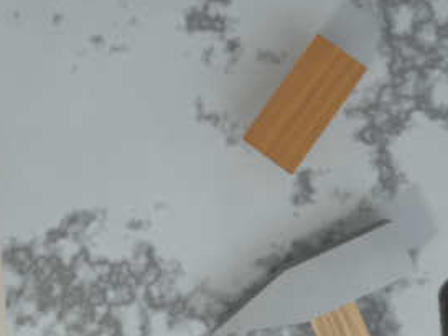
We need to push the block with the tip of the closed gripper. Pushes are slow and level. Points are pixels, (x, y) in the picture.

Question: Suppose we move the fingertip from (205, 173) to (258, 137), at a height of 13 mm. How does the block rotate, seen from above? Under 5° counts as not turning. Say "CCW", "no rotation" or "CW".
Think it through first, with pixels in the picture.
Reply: In the picture, it goes mostly right.
The center of mass is at (303, 105).
The push's line passes through the center of mass.
Pushing right, through the center of mass, slides it with almost no turn.
Answer: no rotation
